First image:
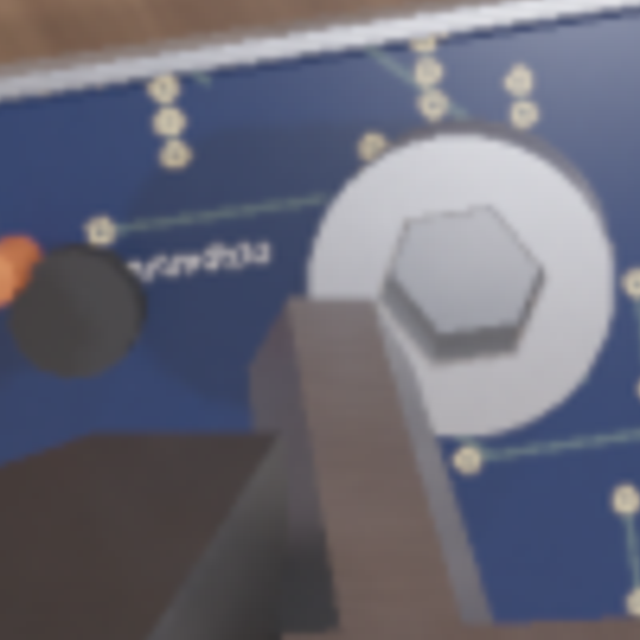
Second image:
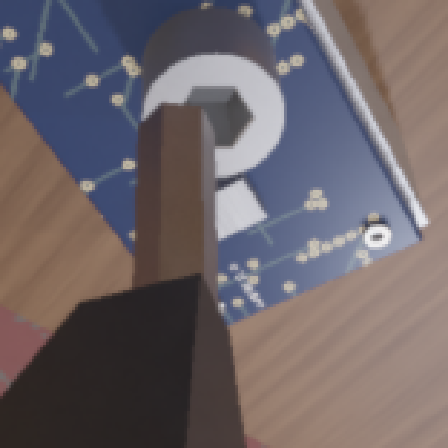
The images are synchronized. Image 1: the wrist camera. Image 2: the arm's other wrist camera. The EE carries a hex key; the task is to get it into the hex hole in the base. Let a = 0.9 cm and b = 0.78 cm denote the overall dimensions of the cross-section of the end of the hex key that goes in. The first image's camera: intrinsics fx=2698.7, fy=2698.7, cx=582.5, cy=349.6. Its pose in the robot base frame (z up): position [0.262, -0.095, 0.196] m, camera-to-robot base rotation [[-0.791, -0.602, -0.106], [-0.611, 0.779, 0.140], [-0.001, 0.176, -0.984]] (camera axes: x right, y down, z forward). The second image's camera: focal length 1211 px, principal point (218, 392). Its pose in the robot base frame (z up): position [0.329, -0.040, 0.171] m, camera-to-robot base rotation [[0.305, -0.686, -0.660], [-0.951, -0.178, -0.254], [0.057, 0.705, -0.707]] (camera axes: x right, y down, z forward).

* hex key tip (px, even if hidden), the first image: (330, 364)
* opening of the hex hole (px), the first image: (461, 288)
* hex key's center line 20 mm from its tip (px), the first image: (353, 479)
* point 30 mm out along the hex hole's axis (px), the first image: (431, 385)
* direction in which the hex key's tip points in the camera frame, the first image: [-0.14, -0.27, 0.95]
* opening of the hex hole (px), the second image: (213, 118)
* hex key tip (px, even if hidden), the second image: (176, 127)
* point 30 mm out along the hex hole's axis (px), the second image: (229, 273)
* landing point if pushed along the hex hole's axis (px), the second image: (174, 80)
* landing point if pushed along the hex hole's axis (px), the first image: (346, 332)
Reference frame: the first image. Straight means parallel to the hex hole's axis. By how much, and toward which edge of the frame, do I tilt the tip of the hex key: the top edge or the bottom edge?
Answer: 5° toward the bottom edge
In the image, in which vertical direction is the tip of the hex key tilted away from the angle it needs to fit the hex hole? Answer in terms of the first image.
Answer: Up
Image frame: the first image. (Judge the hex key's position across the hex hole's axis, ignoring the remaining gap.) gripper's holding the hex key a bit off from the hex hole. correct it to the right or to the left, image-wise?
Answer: to the right
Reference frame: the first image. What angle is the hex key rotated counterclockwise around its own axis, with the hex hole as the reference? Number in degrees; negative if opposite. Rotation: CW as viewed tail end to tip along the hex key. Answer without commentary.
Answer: -8
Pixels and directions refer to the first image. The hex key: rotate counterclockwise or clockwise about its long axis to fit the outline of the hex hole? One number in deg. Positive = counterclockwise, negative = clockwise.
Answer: 8
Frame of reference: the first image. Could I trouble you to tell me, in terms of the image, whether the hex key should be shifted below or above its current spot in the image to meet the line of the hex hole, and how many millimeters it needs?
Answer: Above, 3 mm
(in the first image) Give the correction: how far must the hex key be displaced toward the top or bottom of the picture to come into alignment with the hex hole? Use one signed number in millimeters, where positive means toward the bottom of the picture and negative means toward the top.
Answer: -3 mm
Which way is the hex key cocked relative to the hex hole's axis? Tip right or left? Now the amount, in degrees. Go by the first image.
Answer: 8° left
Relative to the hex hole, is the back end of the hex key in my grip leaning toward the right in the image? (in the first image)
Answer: Yes
